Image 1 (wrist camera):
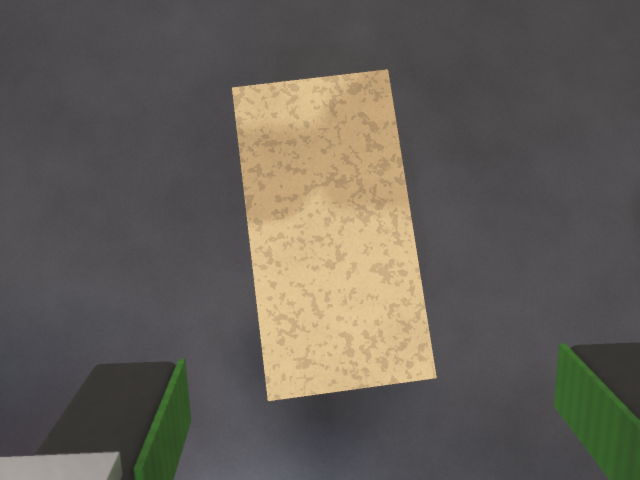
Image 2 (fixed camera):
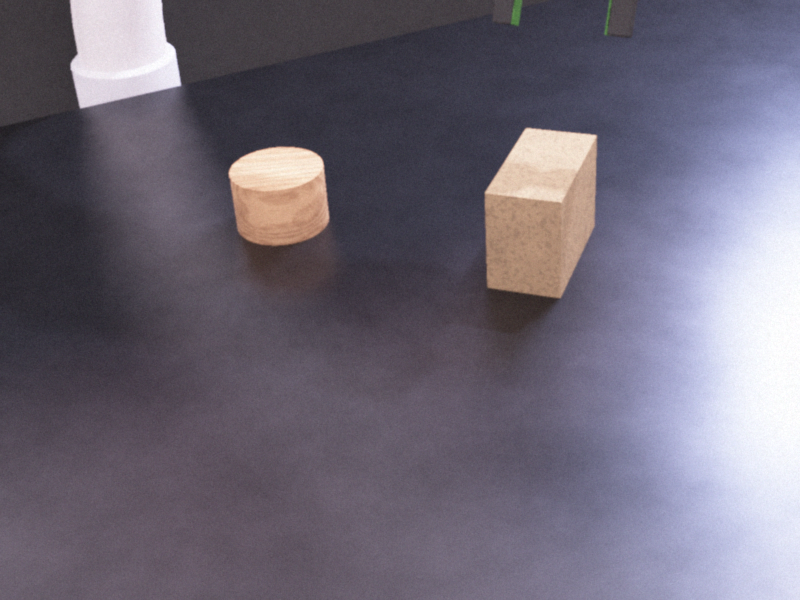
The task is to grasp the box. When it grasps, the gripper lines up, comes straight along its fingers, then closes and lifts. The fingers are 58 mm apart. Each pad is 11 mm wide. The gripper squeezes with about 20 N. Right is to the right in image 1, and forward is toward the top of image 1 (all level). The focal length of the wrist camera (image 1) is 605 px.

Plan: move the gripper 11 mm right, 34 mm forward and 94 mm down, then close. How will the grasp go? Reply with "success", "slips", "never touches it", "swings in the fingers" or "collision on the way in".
collision on the way in

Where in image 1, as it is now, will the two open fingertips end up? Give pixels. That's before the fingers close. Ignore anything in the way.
(284, 253) and (464, 247)

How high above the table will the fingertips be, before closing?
43 mm
